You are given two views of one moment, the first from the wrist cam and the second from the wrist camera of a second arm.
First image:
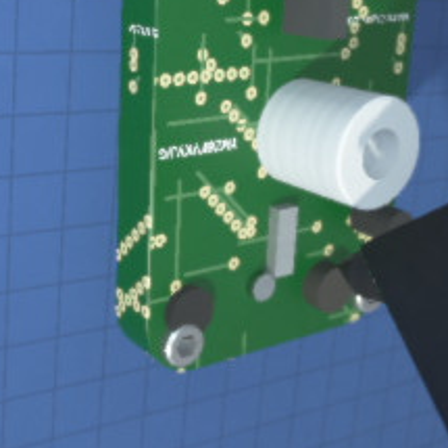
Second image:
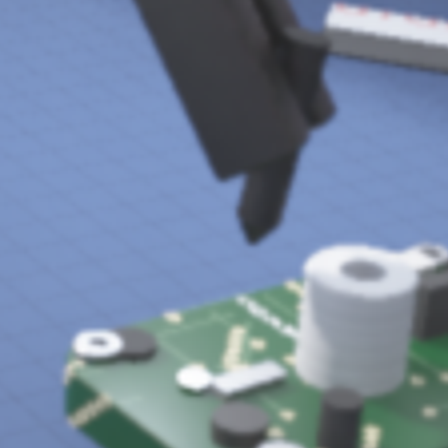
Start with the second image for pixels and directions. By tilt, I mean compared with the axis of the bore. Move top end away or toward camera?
toward
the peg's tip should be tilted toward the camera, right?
no
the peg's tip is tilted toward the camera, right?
yes
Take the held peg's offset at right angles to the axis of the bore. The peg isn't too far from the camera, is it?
No, it isn't.
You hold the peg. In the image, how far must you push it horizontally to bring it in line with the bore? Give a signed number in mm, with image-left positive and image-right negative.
-15 mm
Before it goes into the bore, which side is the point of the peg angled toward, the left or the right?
It's angled toward the left.
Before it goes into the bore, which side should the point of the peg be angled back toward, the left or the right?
It should be angled back toward the right.
